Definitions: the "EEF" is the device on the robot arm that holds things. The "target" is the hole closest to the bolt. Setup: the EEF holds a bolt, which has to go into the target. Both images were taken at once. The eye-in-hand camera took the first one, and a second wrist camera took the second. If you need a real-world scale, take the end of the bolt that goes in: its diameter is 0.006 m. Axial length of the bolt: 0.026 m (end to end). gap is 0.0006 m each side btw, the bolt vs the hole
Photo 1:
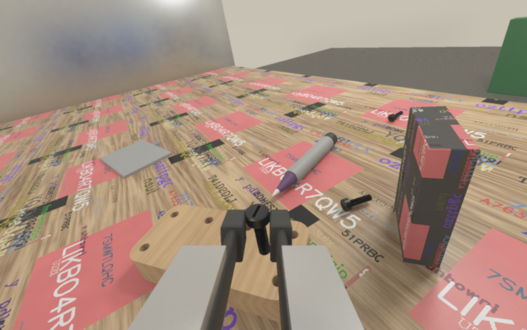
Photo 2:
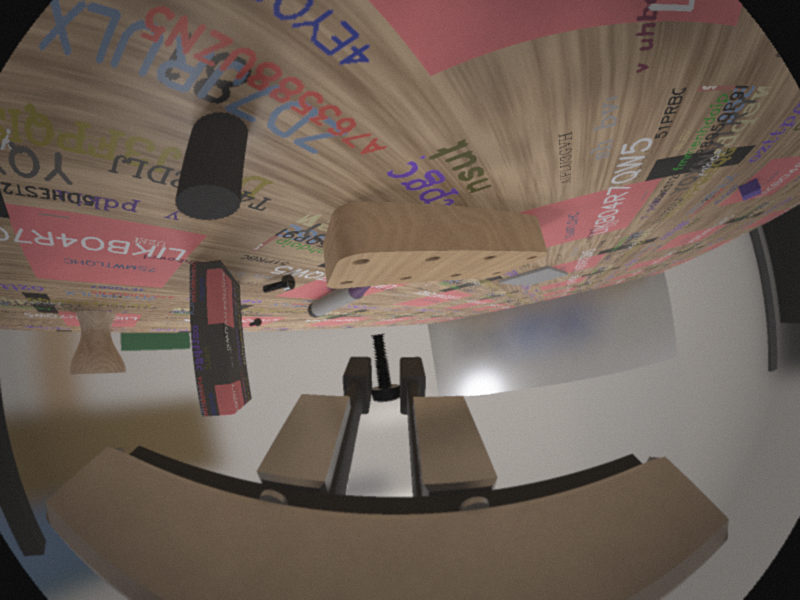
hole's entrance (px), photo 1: [278, 280]
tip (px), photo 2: [377, 334]
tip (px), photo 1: [264, 250]
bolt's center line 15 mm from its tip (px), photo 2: [382, 371]
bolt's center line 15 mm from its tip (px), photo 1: [260, 229]
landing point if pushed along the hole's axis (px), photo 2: [366, 258]
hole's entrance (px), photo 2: [361, 262]

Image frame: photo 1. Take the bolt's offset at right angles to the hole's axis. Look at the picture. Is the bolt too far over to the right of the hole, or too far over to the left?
left

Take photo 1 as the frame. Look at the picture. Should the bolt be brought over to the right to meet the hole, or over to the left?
right
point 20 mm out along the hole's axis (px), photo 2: [367, 307]

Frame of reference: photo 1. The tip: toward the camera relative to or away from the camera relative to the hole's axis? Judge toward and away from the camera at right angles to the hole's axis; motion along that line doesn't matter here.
toward

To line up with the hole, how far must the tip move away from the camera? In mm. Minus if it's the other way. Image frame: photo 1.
3
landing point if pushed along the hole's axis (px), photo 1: [273, 287]
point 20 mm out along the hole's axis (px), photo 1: [273, 258]

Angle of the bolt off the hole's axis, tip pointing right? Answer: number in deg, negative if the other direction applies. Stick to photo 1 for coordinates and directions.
-1
